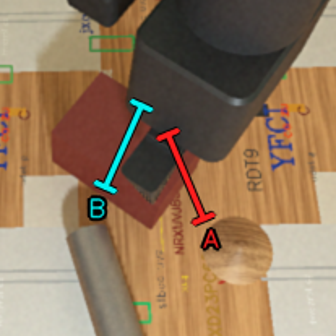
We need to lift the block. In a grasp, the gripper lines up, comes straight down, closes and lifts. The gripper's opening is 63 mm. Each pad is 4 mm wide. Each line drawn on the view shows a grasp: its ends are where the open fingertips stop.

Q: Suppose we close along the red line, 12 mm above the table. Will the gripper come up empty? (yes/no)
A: yes
